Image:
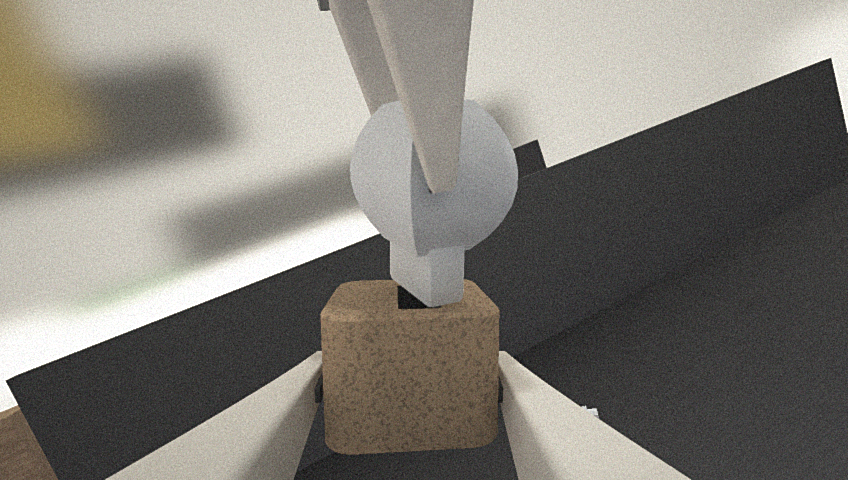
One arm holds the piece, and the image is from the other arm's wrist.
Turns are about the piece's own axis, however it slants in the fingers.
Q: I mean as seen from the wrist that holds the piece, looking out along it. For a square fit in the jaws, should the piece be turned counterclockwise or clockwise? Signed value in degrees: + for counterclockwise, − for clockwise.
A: -17

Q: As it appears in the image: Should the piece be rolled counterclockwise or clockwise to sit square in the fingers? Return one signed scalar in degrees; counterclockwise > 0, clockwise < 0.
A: -17

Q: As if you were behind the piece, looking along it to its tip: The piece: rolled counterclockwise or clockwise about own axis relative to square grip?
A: counterclockwise
